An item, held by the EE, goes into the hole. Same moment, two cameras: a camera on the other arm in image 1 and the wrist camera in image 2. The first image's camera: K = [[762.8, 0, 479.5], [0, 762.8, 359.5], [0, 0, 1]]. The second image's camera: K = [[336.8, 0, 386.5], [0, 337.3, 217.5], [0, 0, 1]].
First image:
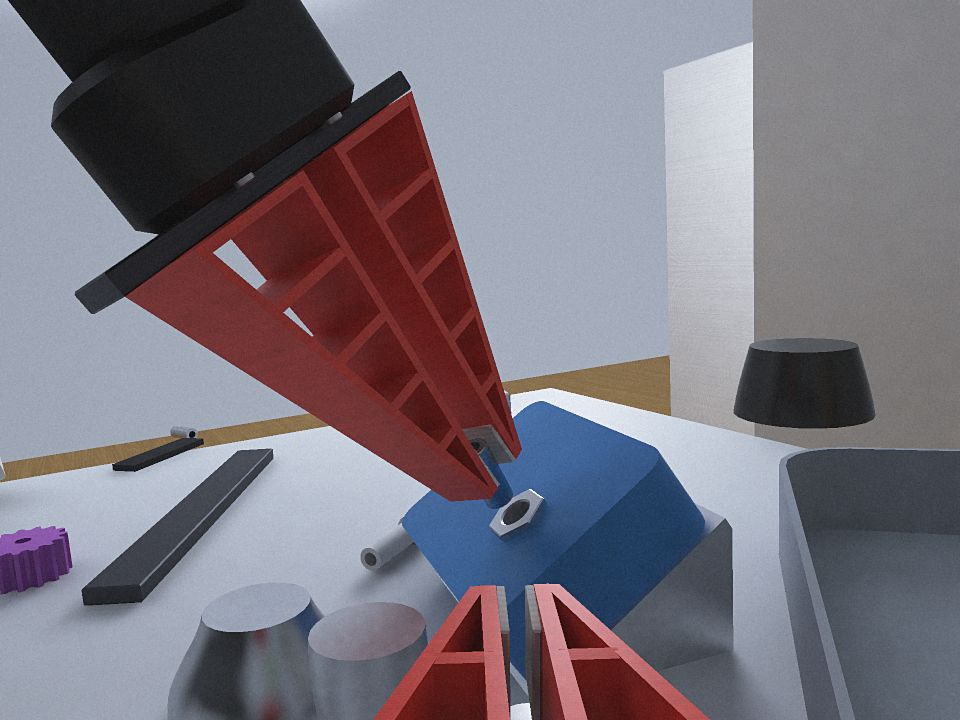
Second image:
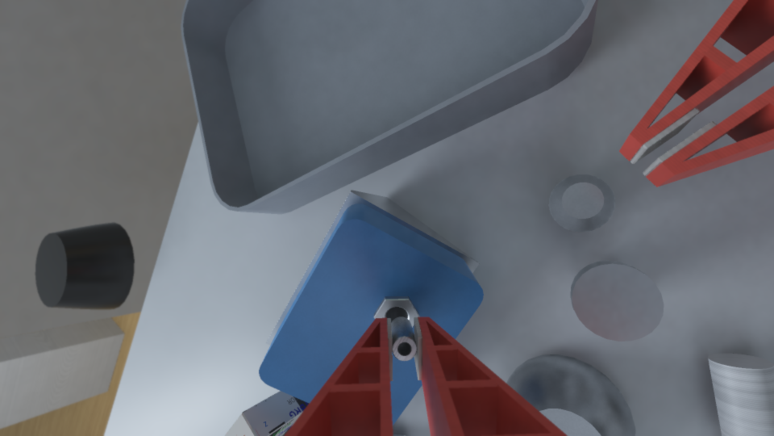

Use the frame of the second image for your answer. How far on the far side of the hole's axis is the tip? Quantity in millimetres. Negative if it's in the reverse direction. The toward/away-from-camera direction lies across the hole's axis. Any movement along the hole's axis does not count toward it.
+0.2
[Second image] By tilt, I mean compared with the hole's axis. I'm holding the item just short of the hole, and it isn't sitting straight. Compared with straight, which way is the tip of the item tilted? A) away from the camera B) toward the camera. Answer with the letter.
A
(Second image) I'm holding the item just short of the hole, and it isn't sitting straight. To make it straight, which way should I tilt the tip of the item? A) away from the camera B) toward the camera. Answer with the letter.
B
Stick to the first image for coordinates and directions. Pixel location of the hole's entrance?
[515, 511]
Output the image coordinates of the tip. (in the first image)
[499, 498]
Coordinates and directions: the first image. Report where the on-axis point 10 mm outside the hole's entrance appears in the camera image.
[497, 489]
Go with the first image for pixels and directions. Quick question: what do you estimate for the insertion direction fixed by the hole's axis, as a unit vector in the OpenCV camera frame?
[0.57, 0.76, 0.31]
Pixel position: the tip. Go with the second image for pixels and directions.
[401, 327]
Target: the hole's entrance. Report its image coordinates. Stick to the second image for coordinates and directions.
[396, 317]
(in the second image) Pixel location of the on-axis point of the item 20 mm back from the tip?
[404, 347]
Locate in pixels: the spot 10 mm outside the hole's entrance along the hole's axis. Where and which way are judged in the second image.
[398, 331]
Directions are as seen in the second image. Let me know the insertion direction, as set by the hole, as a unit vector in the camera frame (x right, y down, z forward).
[-0.02, -0.27, 0.96]
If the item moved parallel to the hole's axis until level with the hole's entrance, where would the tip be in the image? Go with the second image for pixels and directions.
[399, 317]
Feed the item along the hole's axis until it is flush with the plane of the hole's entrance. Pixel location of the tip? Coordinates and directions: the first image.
[513, 515]
